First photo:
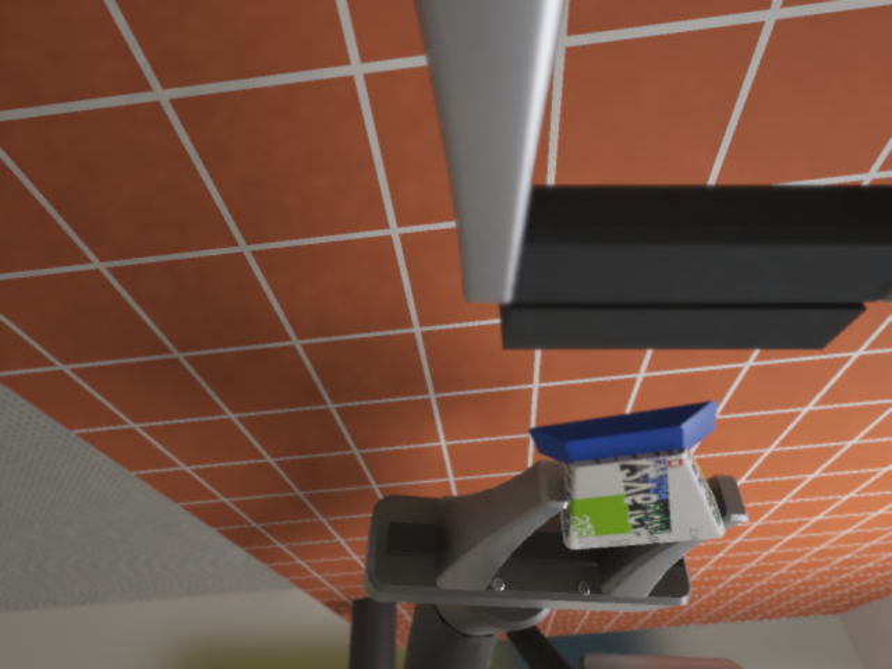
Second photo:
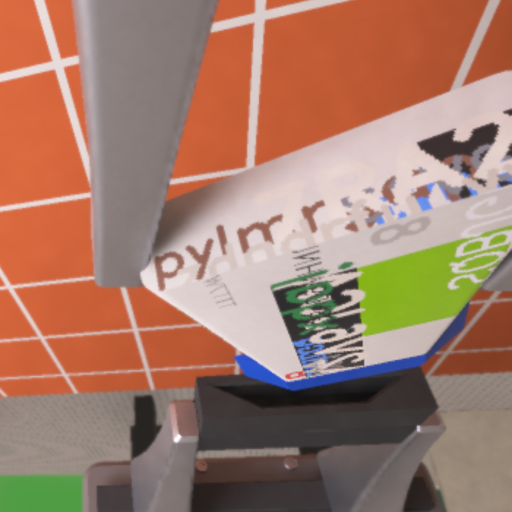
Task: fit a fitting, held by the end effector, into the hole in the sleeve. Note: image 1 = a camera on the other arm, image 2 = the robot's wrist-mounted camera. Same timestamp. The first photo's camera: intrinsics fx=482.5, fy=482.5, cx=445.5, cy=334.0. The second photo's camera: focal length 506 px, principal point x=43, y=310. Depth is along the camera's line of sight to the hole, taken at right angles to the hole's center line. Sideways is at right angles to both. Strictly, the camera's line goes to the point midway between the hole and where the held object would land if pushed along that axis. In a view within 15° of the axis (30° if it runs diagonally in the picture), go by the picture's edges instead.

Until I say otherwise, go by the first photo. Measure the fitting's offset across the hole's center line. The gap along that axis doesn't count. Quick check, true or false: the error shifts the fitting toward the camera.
True
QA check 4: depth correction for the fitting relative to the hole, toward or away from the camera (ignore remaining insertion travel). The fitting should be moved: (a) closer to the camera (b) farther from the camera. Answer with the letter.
b
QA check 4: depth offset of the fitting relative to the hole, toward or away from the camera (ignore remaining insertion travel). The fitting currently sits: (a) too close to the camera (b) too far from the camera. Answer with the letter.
a
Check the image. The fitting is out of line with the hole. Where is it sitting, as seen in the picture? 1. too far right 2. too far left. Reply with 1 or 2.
1
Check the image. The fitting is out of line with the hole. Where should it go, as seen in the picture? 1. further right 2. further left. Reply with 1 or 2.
2
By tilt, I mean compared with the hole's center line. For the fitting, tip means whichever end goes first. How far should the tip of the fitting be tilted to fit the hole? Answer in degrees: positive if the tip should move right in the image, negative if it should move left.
+19°
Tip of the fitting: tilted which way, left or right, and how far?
19° to the left
